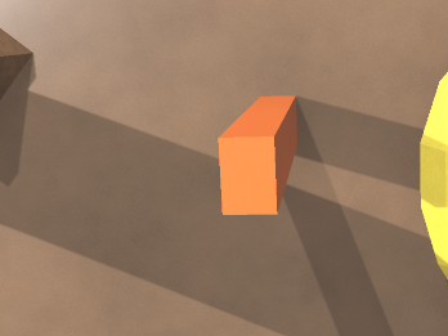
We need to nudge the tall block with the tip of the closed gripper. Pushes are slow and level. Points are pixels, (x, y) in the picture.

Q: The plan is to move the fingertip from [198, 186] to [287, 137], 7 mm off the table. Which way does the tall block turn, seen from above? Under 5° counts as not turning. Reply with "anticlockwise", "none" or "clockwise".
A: anticlockwise
